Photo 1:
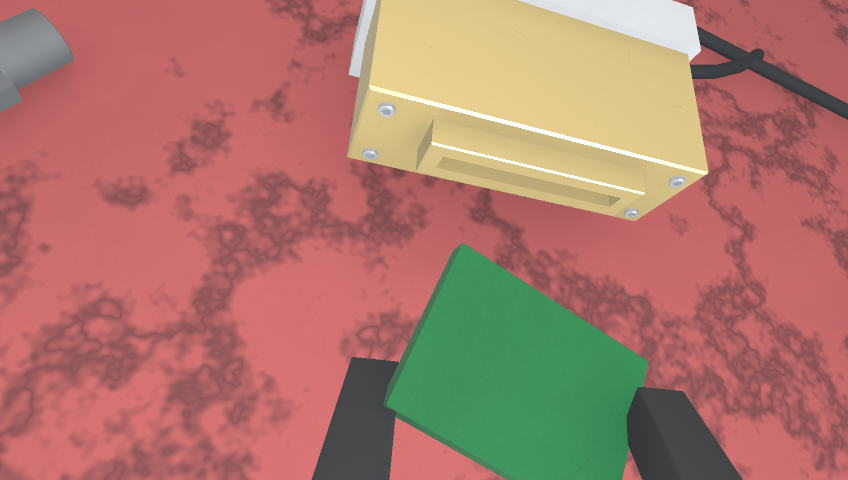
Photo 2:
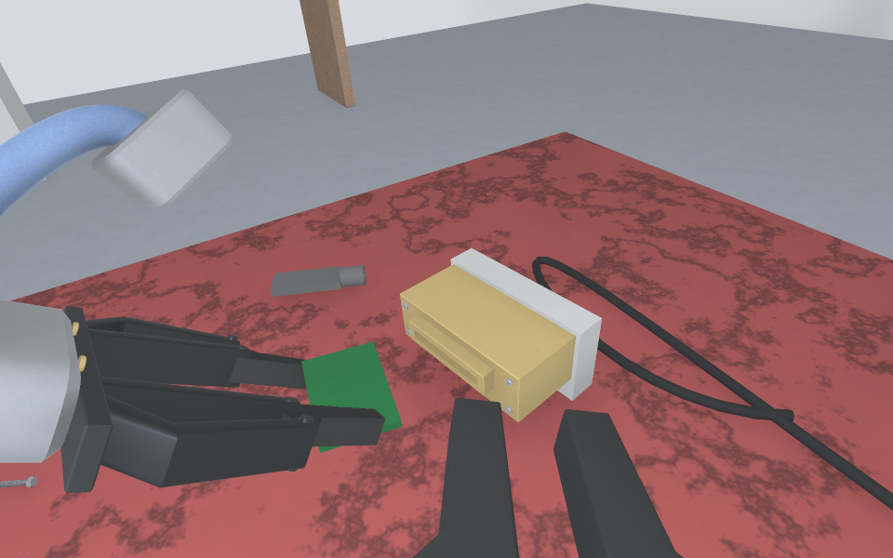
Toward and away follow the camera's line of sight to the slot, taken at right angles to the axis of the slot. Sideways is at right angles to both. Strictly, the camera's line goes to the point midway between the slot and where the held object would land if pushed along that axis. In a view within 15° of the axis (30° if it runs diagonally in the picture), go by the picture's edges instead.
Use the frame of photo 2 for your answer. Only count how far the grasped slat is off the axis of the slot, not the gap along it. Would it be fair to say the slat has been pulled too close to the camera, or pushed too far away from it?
pulled
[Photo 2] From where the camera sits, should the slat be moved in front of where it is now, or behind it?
behind
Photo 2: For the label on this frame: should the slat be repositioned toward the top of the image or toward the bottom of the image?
Bottom
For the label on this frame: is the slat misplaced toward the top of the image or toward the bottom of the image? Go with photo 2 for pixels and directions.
Top
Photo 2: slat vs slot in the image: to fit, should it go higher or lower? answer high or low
low
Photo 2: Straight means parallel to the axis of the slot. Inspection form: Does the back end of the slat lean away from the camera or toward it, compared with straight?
The back end leans 13° away from the camera.
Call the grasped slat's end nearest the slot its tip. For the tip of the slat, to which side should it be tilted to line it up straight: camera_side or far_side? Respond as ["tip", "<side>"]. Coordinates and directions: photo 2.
["tip", "far_side"]
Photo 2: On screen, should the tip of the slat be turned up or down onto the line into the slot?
up
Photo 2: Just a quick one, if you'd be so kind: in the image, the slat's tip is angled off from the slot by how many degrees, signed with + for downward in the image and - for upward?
+16°
